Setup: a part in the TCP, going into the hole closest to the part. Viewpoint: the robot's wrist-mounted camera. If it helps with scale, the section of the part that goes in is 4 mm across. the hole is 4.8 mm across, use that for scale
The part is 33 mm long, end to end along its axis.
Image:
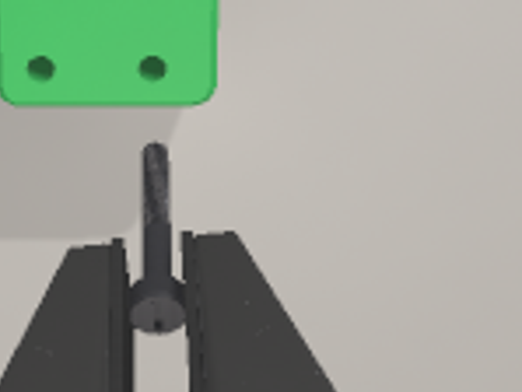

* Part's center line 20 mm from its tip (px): x=156, y=245
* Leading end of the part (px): x=155, y=152
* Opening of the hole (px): x=152, y=68
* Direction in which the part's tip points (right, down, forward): [-0.02, -0.55, 0.83]
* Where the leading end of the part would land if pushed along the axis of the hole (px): x=153, y=70
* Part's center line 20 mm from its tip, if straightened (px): x=157, y=221
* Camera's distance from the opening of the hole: 21.7 cm
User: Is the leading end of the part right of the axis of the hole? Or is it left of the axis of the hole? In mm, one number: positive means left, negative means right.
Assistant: -0.2
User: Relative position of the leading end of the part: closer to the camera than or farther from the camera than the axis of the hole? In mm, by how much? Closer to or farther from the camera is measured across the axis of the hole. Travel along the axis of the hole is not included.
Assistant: 0.3 mm farther
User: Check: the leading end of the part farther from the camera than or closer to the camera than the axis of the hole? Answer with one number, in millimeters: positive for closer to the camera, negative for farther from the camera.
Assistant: -0.3
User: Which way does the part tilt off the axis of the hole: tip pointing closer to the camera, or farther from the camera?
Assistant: Closer
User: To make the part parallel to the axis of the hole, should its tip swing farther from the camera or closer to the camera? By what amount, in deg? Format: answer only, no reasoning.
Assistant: 11.2° farther
